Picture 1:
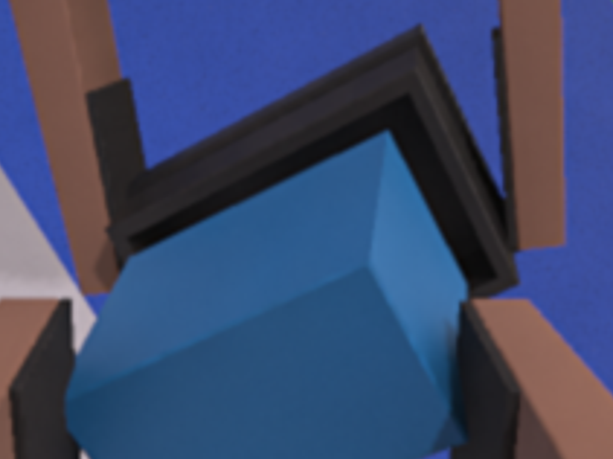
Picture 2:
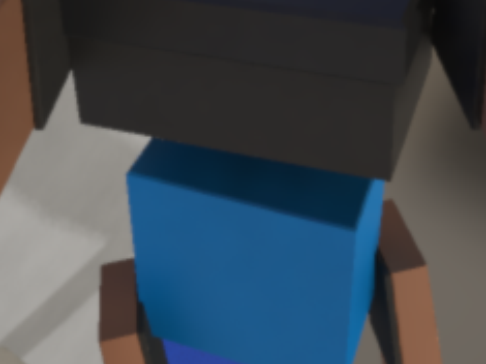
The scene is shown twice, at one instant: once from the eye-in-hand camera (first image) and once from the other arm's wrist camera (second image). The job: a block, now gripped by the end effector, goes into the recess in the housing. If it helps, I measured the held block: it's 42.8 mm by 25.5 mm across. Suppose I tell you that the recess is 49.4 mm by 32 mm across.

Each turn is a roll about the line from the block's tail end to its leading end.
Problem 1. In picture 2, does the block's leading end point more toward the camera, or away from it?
toward
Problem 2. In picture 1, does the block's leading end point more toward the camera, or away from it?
away
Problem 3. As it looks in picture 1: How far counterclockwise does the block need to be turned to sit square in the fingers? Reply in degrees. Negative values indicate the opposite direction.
-30
